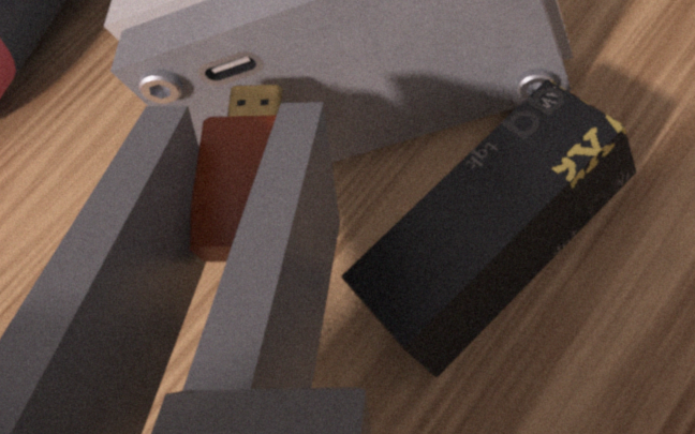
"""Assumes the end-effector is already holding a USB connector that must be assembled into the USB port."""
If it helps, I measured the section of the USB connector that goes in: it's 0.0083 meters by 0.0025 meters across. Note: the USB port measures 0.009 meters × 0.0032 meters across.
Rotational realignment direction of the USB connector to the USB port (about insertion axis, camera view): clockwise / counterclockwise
counterclockwise

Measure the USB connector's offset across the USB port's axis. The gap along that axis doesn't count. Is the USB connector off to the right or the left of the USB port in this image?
The right

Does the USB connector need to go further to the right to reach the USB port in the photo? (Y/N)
N

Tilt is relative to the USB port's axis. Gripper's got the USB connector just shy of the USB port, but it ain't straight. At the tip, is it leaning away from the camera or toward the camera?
Toward

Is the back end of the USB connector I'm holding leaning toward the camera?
No.
